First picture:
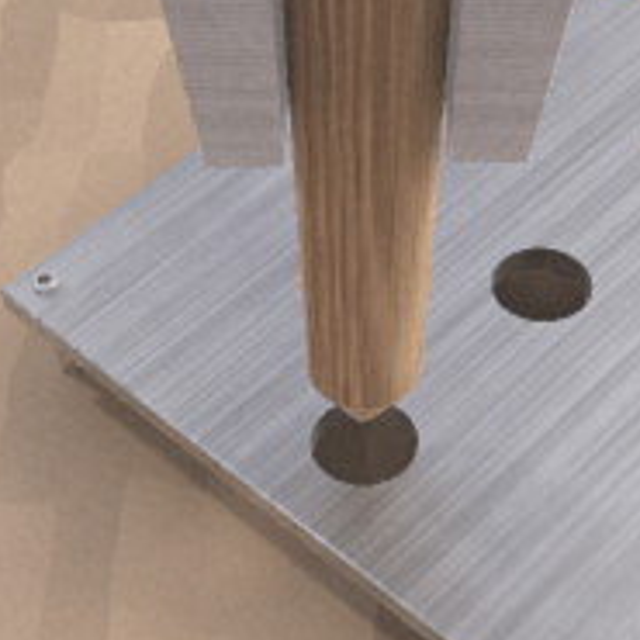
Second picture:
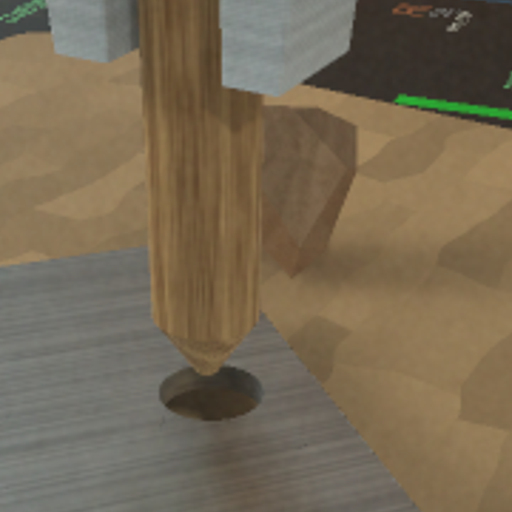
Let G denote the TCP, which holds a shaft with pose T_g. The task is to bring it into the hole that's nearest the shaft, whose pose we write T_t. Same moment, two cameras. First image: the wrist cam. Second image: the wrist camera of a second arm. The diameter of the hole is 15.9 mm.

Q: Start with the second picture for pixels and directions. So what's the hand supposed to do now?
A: Move the shaft 0.6 mm right and 1.2 mm farther from the camera. Then push it straight in.
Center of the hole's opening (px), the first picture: x=363, y=441
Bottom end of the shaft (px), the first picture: x=364, y=412
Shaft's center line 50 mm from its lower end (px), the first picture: x=366, y=39
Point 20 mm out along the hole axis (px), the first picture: x=364, y=335
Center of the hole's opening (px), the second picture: x=211, y=391
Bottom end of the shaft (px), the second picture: x=206, y=369
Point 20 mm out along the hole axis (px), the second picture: x=209, y=270
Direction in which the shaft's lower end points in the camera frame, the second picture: [-0.03, 0.79, 0.62]
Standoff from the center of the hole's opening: 4.6 mm
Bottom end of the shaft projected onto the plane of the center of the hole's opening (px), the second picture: x=207, y=395
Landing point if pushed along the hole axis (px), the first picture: x=364, y=434
